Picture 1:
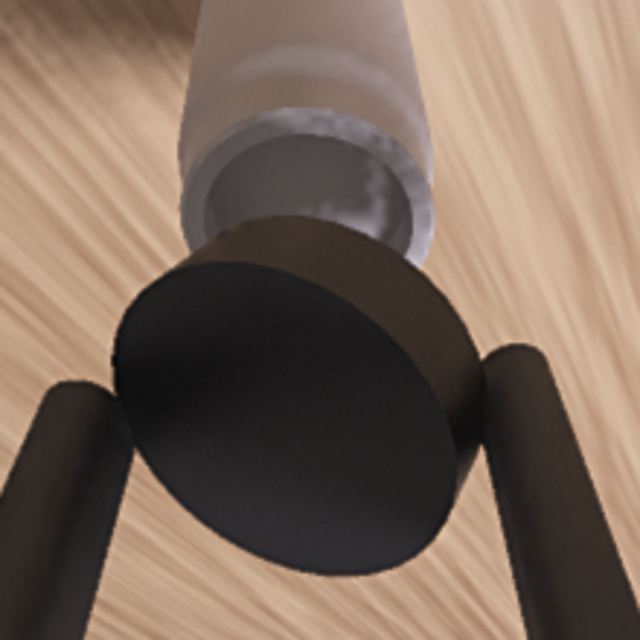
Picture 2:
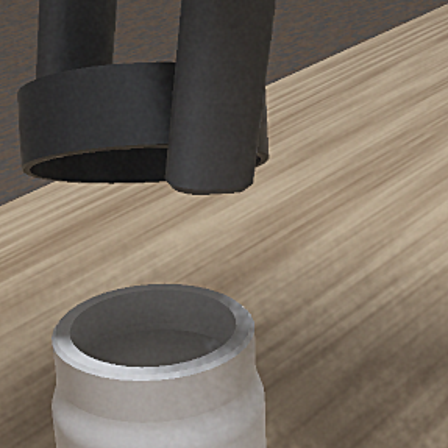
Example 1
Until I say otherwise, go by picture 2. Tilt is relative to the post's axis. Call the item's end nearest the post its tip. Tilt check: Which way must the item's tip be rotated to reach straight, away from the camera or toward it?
The tip must be rotated 28° away from the camera.

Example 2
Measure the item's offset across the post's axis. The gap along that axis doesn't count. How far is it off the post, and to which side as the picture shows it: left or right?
0.8 mm to the right

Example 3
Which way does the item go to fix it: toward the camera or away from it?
Away from the camera, 1.1 mm.

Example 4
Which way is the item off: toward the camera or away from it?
Toward the camera, 1.1 mm.
